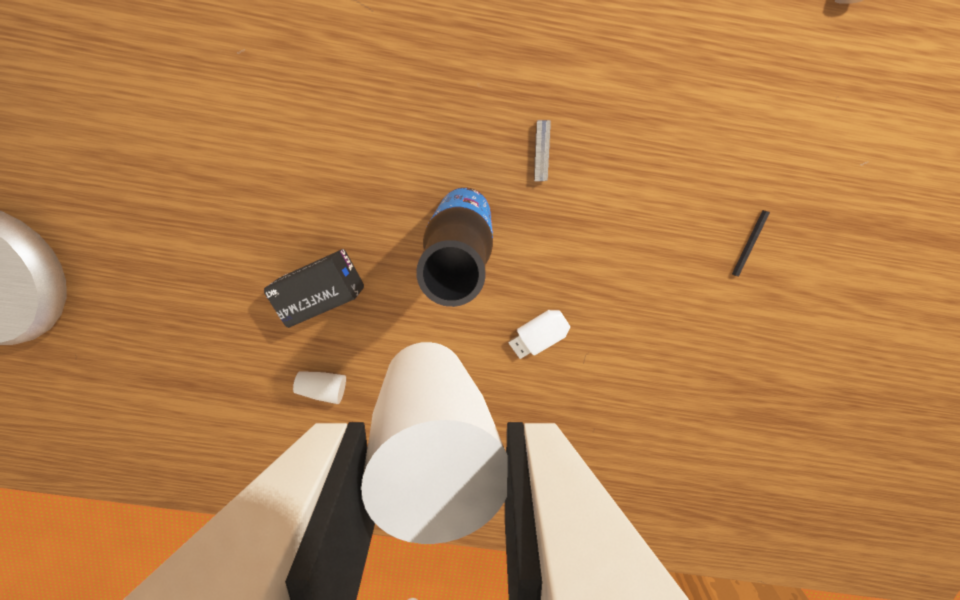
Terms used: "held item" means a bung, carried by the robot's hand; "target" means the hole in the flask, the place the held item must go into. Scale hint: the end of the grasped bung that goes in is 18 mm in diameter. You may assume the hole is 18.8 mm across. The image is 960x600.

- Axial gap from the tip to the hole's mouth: 73.7 mm
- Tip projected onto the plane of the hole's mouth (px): (450, 269)
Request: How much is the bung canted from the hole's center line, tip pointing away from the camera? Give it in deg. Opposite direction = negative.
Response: 3
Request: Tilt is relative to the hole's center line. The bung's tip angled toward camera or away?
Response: away
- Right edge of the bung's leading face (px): (462, 382)
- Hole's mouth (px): (450, 274)
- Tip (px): (425, 377)
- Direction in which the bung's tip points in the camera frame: [-0.17, -0.32, 0.93]
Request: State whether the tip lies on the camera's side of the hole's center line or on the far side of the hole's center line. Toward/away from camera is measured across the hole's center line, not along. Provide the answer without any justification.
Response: Camera's side
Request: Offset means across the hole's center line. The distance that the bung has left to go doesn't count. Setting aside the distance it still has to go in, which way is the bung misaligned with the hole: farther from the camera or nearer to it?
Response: Nearer
